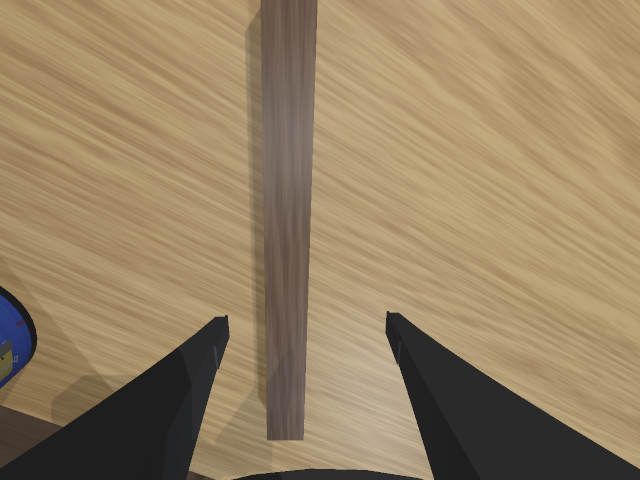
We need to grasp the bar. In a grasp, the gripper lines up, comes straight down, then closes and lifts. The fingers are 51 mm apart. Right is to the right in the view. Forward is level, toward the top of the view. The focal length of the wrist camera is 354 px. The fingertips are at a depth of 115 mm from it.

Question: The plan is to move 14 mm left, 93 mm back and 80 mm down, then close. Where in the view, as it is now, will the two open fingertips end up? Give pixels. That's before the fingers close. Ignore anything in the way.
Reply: [245, 380] and [327, 378]

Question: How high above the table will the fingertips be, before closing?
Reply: 9 mm

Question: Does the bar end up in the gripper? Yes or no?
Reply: Yes
